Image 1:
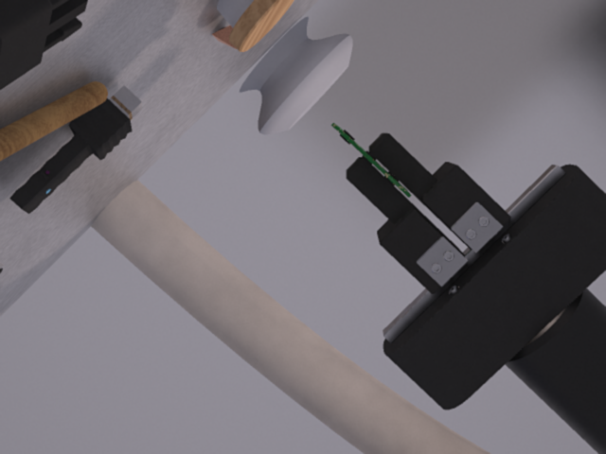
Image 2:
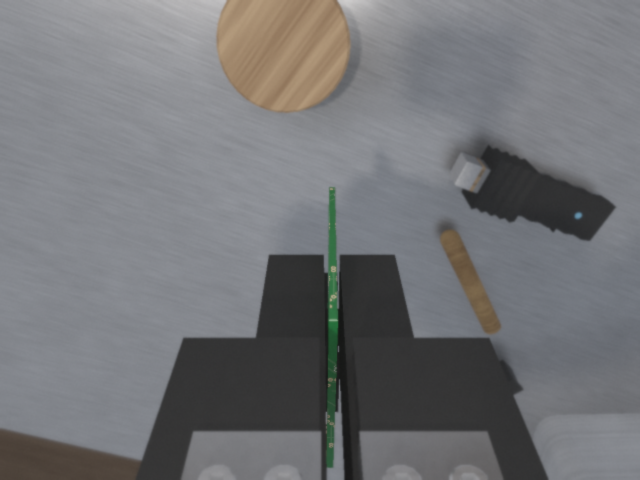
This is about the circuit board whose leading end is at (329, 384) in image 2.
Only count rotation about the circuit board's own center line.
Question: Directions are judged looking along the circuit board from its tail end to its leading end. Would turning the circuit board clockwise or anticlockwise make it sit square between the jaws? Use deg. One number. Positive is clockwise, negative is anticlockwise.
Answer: -0.9

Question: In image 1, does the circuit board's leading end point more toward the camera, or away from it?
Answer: Toward

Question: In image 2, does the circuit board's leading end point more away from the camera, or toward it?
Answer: Away
